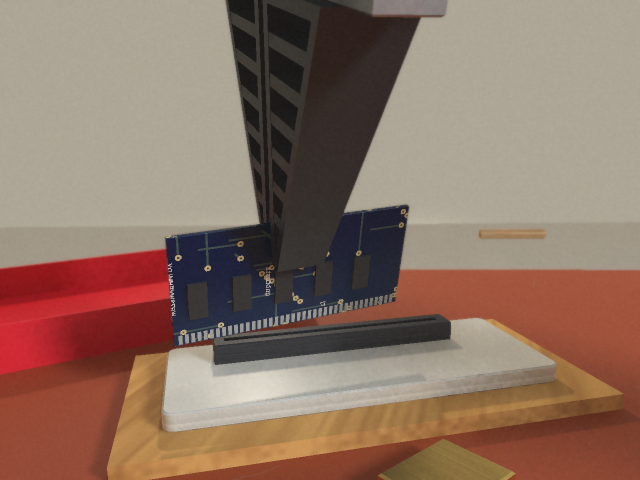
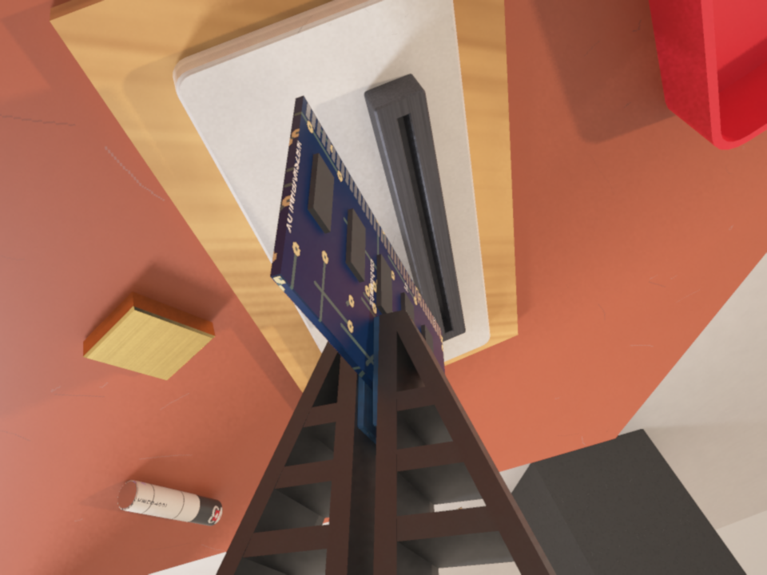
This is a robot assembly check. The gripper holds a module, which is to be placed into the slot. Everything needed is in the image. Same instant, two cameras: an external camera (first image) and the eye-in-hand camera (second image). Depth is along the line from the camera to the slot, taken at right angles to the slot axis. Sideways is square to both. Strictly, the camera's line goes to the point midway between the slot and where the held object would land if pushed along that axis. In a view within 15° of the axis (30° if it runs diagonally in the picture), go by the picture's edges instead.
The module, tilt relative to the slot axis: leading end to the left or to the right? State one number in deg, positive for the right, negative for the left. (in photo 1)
-4.5

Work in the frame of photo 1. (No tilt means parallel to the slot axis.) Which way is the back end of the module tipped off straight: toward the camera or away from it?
The back end is tipped toward the camera.

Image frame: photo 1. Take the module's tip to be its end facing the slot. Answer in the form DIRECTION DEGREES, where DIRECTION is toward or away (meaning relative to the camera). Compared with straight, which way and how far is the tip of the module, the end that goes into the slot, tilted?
away 19.1

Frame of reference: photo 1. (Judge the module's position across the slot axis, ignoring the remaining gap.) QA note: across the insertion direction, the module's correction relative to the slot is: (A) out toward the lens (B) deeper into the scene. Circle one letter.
B

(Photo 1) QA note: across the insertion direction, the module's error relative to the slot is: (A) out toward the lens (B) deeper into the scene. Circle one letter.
A

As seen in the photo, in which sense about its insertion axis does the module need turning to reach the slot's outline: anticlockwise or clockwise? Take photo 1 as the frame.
clockwise

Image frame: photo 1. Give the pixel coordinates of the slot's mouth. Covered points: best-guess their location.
(334, 328)

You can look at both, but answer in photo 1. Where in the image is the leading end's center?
(292, 321)

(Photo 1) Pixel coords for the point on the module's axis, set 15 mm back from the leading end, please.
(293, 284)

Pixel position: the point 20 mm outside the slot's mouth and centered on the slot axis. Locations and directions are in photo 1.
(333, 276)

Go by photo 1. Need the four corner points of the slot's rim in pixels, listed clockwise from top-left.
(226, 338), (431, 317), (434, 319), (227, 340)

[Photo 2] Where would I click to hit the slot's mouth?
(431, 247)

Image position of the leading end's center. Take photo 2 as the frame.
(385, 240)

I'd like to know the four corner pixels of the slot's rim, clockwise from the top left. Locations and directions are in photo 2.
(398, 122), (410, 118), (452, 329), (445, 332)

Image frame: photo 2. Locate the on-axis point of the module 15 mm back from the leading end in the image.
(385, 294)

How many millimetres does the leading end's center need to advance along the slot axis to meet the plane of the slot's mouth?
8 mm

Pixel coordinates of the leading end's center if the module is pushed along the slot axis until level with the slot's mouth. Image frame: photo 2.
(373, 217)

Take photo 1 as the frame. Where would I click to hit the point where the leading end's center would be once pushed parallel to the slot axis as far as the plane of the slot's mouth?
(293, 344)
